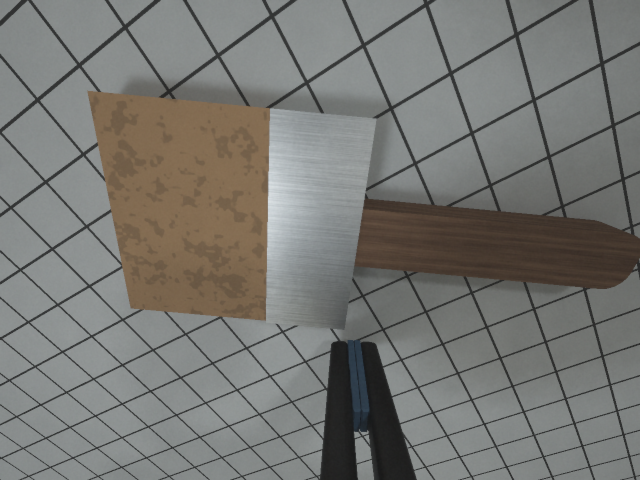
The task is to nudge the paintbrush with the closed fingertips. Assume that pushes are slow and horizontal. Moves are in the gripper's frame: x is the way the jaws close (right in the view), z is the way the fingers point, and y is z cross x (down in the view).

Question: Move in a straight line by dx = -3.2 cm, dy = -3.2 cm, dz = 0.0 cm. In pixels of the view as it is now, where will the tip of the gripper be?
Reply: [259, 272]

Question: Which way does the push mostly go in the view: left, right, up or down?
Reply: left

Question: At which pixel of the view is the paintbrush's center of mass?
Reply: [318, 228]

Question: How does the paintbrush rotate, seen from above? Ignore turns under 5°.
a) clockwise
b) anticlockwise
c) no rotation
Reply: a
